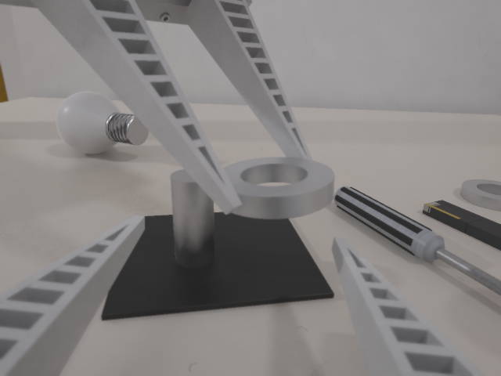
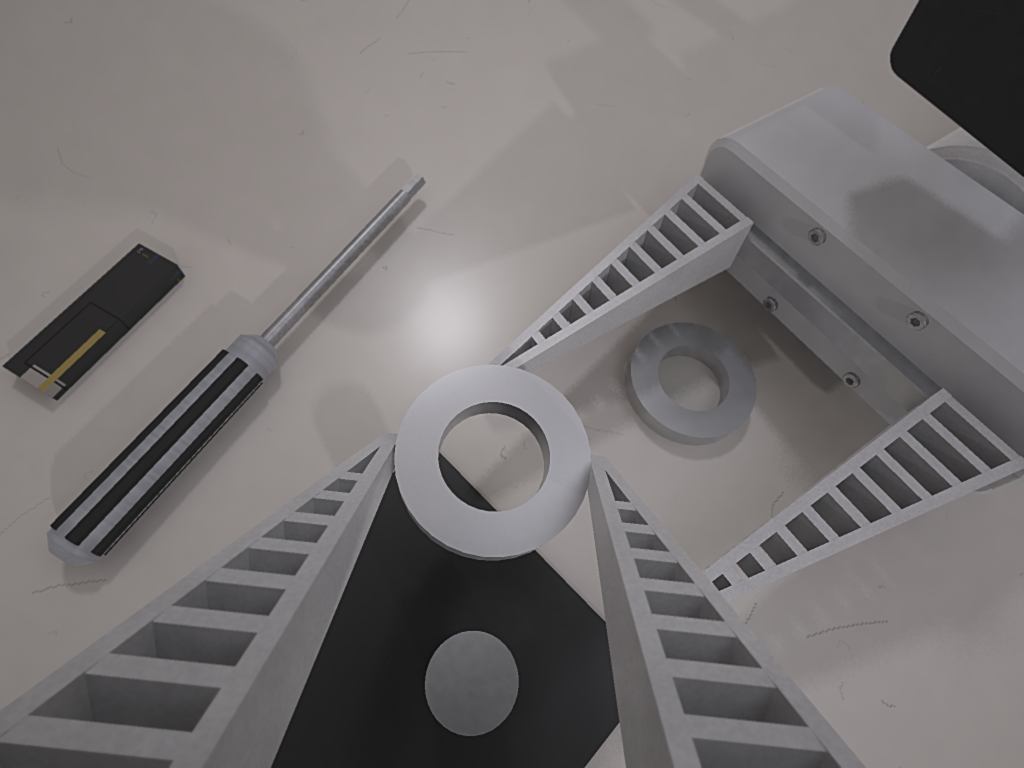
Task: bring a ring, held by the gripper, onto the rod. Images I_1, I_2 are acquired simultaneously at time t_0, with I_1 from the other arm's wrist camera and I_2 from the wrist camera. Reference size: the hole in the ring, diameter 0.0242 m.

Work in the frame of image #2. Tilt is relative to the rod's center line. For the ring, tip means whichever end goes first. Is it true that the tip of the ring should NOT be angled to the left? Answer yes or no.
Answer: yes
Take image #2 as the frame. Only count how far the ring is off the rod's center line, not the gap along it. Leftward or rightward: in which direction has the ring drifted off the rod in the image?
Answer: Rightward
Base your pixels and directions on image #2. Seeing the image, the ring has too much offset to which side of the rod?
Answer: The right
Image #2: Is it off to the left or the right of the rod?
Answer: right
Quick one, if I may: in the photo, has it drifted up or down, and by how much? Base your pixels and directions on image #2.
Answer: Up, 44.0 mm
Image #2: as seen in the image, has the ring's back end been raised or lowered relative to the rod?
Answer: it's been lowered.
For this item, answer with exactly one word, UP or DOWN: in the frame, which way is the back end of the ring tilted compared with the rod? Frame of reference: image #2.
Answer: DOWN
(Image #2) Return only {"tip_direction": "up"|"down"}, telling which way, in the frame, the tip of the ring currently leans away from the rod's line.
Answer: {"tip_direction": "up"}
